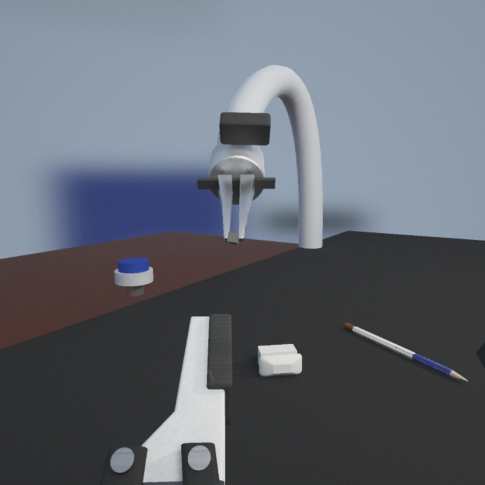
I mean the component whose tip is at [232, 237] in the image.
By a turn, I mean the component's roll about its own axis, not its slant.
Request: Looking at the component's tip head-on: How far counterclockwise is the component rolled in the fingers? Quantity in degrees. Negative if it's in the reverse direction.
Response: -10

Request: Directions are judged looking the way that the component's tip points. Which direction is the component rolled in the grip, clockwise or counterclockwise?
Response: counterclockwise
